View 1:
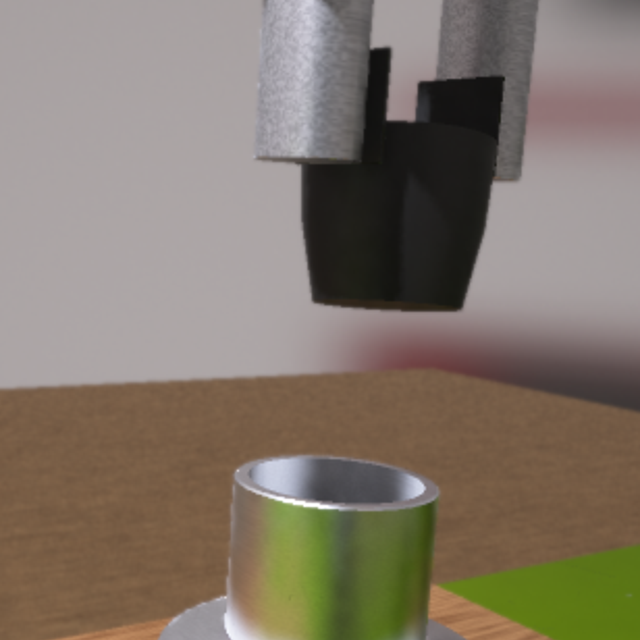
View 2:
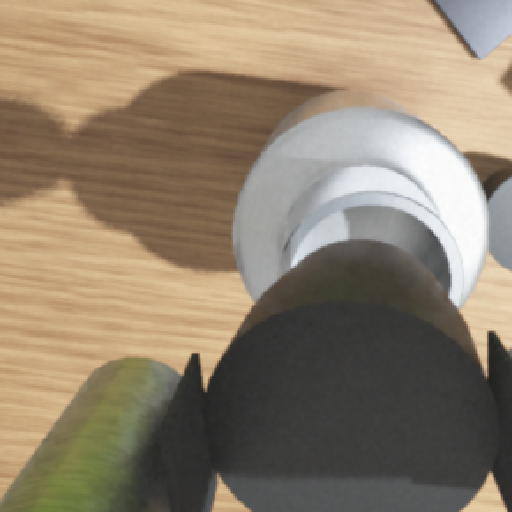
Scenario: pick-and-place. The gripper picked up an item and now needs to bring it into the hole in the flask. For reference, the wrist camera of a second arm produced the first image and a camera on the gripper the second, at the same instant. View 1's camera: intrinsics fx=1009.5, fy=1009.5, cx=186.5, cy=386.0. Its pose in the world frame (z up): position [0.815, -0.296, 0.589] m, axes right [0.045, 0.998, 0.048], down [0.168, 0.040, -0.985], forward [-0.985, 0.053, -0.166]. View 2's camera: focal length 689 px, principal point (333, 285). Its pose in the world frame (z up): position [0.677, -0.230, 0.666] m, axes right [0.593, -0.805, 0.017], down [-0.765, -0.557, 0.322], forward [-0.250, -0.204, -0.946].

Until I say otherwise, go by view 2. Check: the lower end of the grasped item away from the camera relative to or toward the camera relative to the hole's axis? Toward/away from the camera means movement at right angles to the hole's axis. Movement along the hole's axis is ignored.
Toward

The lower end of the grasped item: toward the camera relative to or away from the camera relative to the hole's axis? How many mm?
5.5 mm toward

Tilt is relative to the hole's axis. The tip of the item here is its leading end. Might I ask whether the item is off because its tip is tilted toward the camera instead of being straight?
Yes

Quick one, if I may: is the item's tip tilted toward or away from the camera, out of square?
Toward

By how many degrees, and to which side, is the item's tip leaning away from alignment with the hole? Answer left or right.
6.8 degrees, right

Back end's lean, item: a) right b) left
b

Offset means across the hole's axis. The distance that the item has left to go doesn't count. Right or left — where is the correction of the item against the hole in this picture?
Right

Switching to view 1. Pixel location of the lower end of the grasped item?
(386, 306)

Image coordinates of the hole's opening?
(335, 479)

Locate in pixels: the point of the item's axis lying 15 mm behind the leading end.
(392, 214)

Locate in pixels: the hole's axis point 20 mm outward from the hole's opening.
(344, 363)

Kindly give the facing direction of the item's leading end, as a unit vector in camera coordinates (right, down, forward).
[-0.07, 1.00, 0.03]

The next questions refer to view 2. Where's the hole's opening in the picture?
(370, 284)

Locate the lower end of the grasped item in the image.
(360, 320)

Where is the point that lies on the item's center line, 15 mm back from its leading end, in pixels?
(354, 377)

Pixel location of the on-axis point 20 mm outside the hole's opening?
(379, 325)

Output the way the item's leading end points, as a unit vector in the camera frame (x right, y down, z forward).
[0.09, -0.41, 0.91]

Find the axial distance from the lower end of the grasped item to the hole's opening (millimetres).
30.0

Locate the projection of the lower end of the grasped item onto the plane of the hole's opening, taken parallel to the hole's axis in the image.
(351, 258)

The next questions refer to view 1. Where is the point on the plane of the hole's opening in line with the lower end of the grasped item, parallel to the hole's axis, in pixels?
(371, 483)
